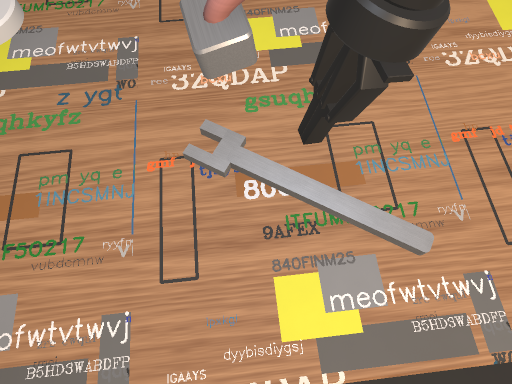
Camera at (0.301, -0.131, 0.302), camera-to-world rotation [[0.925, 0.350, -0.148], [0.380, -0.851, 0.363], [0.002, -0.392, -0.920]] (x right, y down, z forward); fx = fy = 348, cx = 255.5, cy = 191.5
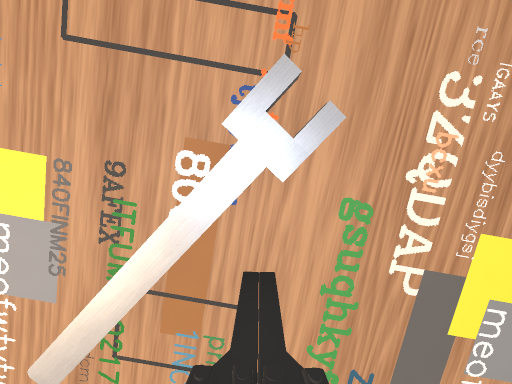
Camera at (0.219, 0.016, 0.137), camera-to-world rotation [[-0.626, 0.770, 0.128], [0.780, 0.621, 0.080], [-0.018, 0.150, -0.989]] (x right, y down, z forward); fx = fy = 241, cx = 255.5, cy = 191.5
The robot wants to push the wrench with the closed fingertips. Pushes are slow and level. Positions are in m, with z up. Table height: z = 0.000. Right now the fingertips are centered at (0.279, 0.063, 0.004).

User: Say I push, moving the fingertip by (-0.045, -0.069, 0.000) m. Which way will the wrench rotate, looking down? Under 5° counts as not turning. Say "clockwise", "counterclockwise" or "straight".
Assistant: counterclockwise
